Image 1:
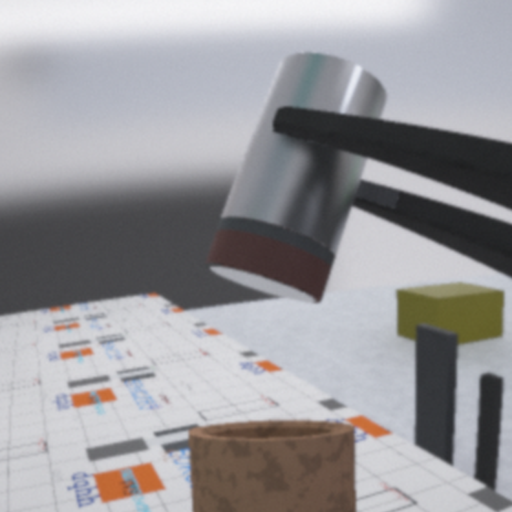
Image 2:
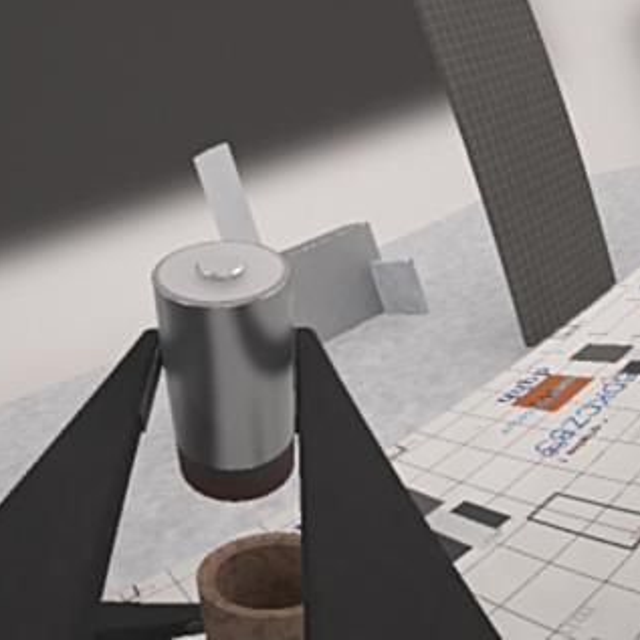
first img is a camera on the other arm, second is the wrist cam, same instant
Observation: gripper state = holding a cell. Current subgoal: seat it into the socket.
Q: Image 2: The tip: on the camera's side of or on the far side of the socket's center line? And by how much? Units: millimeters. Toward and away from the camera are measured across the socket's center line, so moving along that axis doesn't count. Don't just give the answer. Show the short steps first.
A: Image 2: tip at (237, 461), socket at (272, 571)
Image 1: tip at (262, 285), socket at (271, 428)
Let g be the gap along the axis, d the offset away from image 2's camera, and s the offset to the right in image 2
s ≈ -5.6 mm
In image 2 it looks 25.9 mm out along the axis: 0.81 g + 0.58 d + 0.01 s = 25.9
In image 1 it looks -1.2 mm across the axis (right is positive): -1.0 d + 0.01 s = -1.2
Solving: g = 31.2 mm, d = 1.1 mm
Answer: Far side, 1.1 mm
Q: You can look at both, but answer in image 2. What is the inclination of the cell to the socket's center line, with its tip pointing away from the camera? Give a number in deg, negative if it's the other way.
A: 19
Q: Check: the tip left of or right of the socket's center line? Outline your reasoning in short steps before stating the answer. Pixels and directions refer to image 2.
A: Tip at (237, 461), socket at (272, 571)
Gap along the axis ≈ 31.1 mm
Pushed straight in, it lands at (249, 570)
Its miss has a component of 23.3 px left
Scale that way ≈ 4.16 px/mm
Offset = 23.3 / 4.16 = 5.6 mm
Answer: Left
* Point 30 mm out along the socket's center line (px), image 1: (268, 293)
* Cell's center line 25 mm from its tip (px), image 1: (298, 177)
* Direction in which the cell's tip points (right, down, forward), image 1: [-0.30, 0.95, -0.02]
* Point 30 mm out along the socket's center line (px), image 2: (262, 466)
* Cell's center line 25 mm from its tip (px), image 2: (229, 376)
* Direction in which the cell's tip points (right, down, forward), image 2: [0.01, 0.95, 0.32]
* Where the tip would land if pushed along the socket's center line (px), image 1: (266, 432)
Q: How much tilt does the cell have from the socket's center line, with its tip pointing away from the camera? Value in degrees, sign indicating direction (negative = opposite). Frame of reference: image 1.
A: 0
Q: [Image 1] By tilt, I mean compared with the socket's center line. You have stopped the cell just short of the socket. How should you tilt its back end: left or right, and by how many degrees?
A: Left, 19°
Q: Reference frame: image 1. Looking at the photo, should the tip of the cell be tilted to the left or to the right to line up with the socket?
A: To the right.
